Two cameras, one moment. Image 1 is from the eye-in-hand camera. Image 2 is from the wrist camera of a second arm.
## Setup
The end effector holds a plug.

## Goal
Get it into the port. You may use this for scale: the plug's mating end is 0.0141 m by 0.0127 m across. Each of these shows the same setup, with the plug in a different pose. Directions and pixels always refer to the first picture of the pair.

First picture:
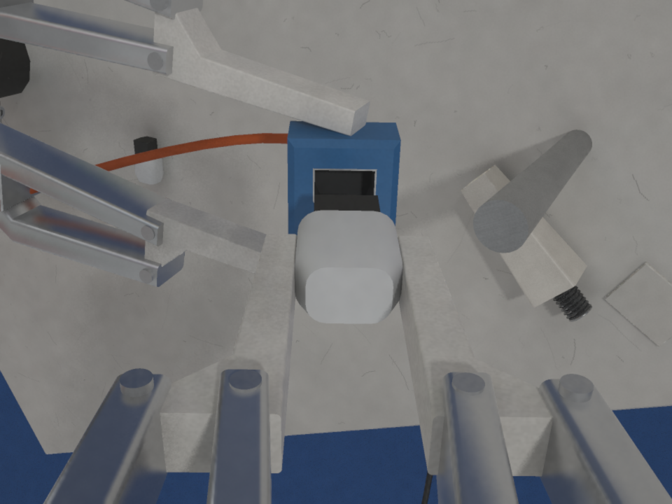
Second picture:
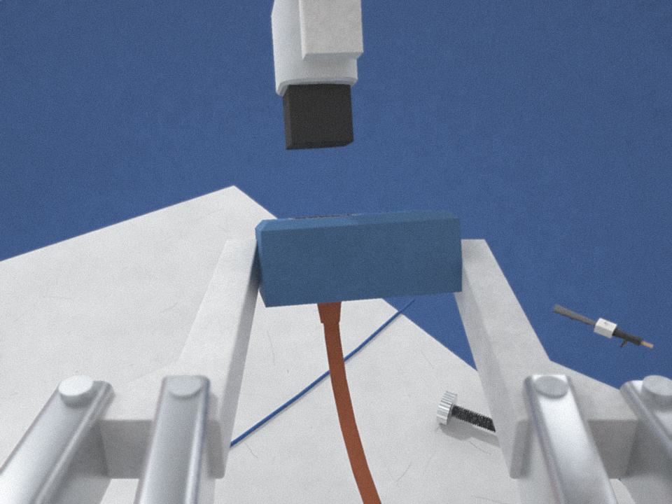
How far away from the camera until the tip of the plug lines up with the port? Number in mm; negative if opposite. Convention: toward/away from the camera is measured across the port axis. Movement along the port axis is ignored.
0.0

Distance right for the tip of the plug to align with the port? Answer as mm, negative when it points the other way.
0.0

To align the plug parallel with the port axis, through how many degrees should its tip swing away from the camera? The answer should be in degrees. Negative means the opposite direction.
0

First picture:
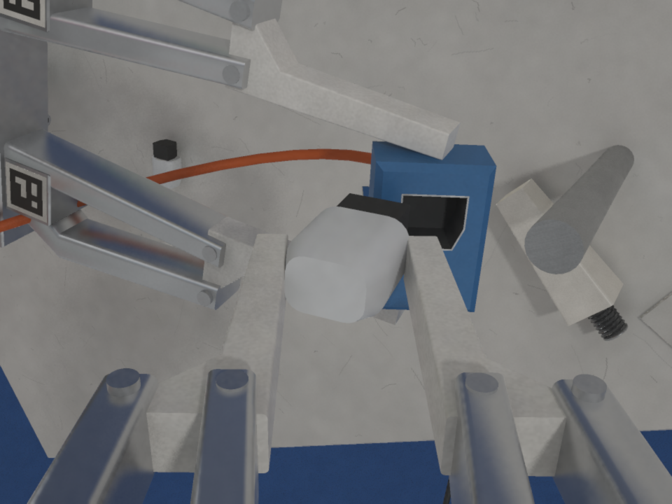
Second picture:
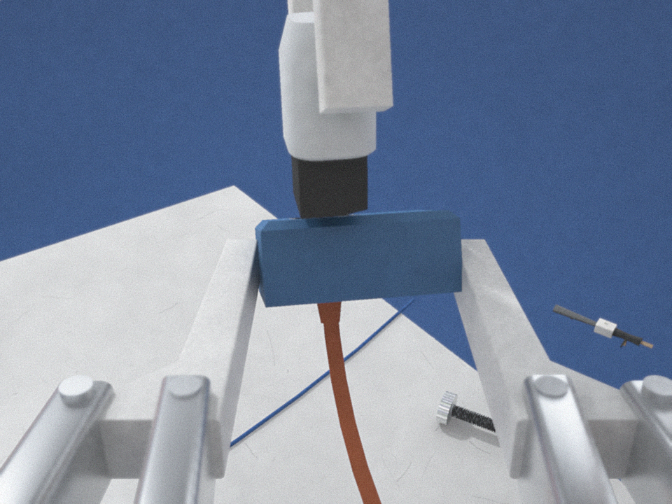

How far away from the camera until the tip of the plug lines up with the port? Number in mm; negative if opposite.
+4.0

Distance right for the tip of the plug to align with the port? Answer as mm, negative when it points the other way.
+12.2

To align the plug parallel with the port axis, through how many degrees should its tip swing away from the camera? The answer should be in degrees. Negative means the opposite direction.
-7

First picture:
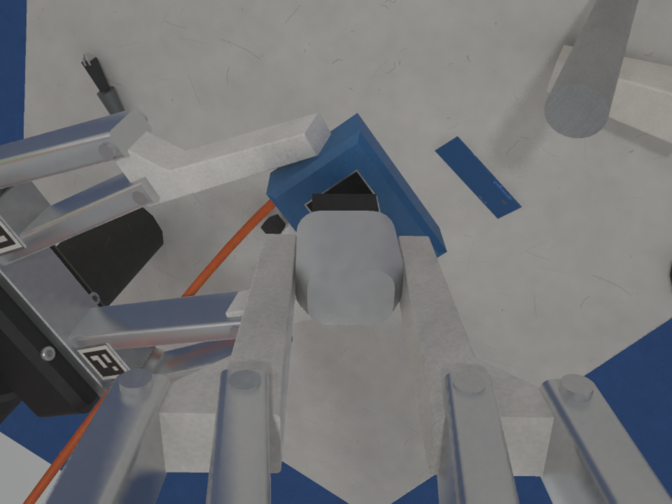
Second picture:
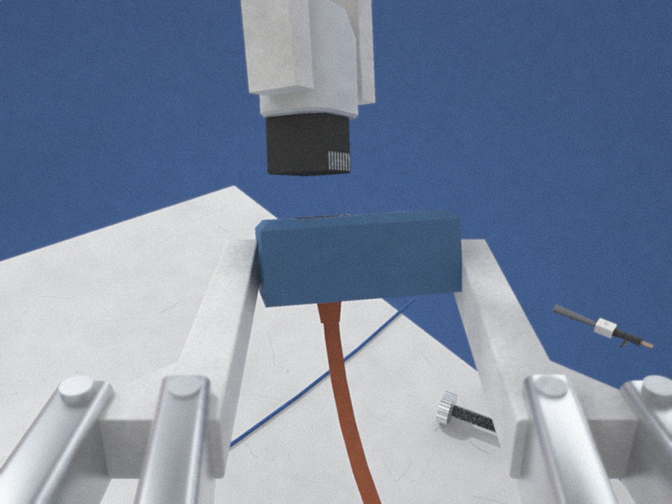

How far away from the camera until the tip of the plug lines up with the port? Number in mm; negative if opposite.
+1.5

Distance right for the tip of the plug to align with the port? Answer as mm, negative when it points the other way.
+1.0

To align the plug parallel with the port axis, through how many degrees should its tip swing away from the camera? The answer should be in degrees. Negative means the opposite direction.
+1

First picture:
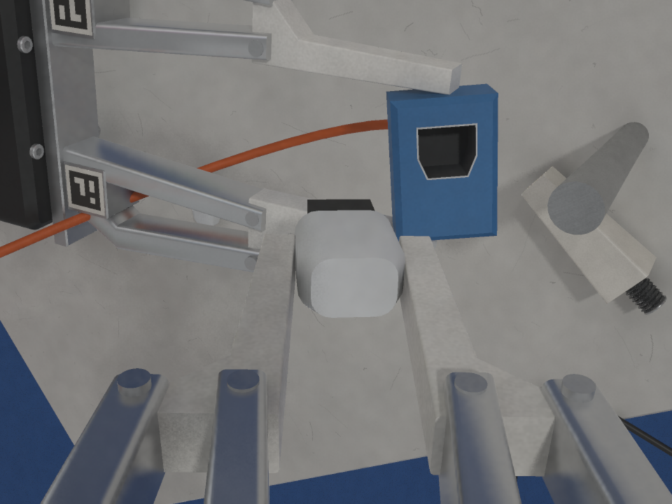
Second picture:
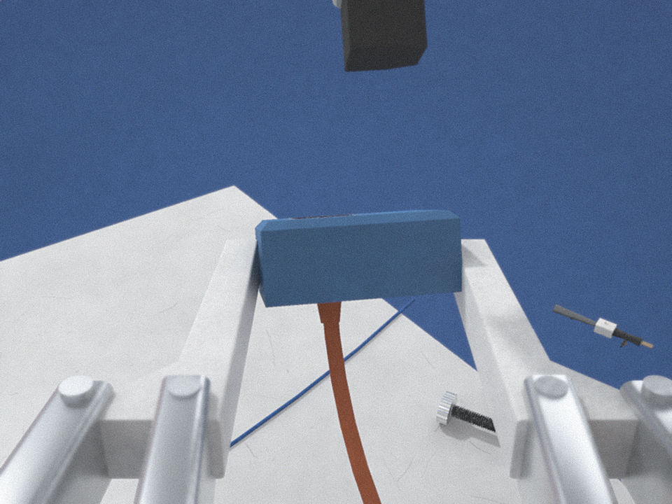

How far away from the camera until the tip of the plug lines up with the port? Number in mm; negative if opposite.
-2.1

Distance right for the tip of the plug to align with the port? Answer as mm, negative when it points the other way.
+29.8

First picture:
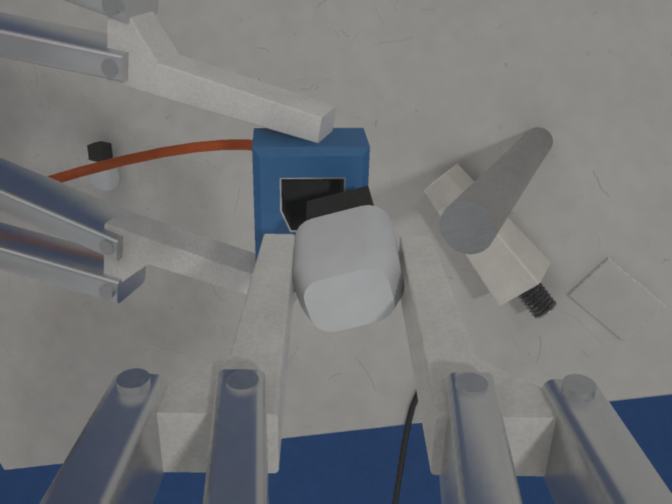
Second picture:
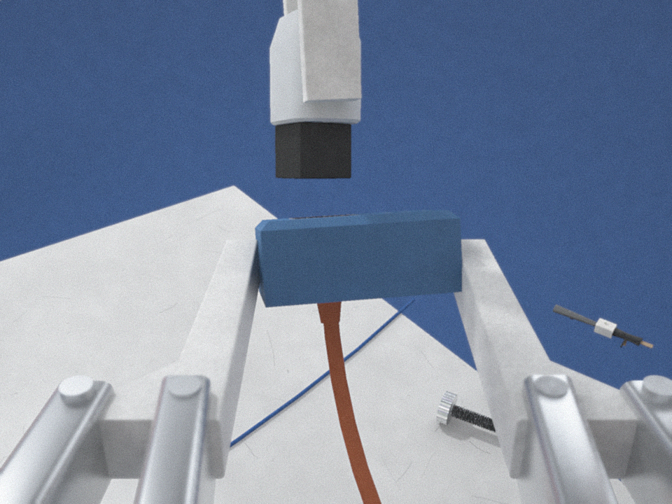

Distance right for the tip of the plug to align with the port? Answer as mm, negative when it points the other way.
-6.9

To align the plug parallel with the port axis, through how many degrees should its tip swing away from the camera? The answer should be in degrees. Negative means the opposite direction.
+3

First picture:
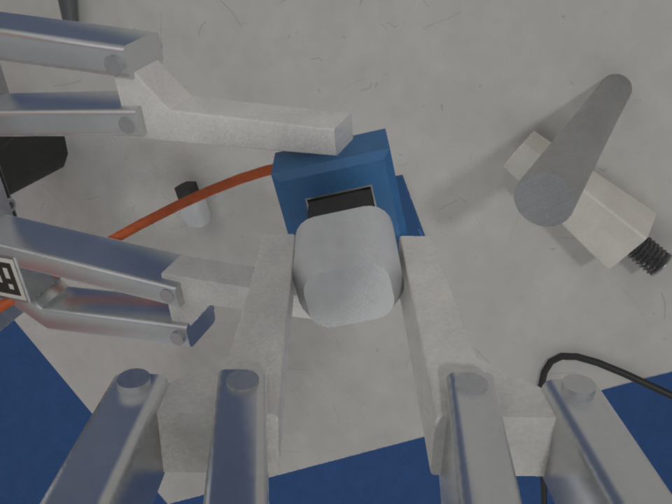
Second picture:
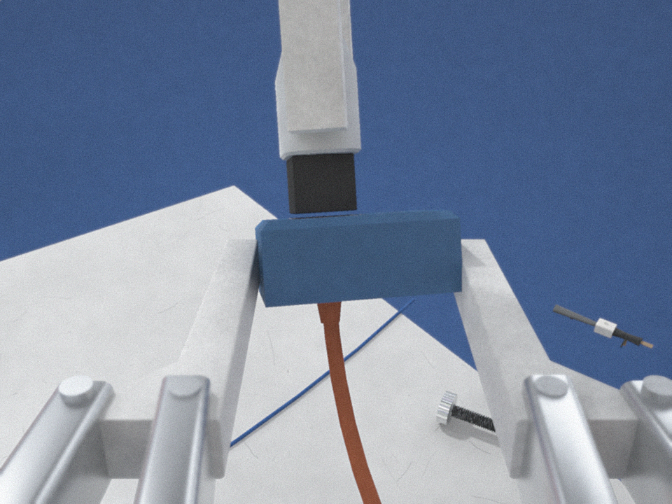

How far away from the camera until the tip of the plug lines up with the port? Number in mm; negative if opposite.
+0.1

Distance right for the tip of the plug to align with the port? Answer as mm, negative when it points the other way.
-0.1

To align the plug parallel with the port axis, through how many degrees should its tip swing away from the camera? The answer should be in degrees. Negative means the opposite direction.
0
